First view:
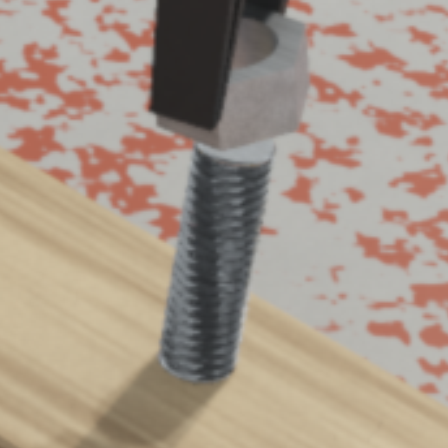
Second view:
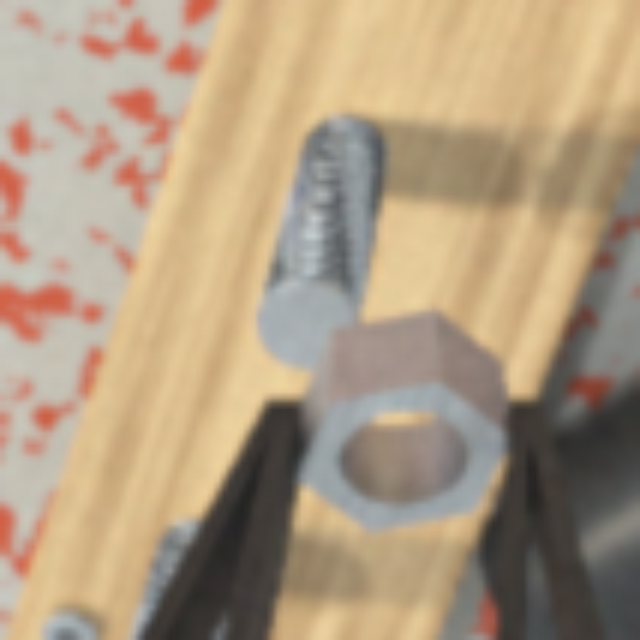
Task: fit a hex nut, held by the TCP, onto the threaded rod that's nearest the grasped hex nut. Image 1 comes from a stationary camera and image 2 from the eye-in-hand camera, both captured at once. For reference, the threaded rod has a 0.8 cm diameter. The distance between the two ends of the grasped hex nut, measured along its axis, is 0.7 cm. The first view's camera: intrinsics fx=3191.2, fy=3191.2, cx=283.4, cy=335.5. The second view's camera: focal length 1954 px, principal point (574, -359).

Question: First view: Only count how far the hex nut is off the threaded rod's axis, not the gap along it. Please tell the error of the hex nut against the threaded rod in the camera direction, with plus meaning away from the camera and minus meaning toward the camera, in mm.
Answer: -8.0 mm
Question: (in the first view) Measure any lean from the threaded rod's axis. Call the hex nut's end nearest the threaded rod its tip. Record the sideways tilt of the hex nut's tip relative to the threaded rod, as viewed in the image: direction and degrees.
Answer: Right, 13°
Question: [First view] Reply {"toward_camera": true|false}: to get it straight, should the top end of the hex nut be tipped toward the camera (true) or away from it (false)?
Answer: {"toward_camera": false}
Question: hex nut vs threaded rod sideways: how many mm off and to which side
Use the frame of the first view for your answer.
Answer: 0.7 mm, left
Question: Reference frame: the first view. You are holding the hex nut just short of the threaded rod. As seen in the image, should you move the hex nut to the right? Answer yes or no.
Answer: Yes
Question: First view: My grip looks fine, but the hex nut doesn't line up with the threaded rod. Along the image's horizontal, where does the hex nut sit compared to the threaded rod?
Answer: To the left of it.
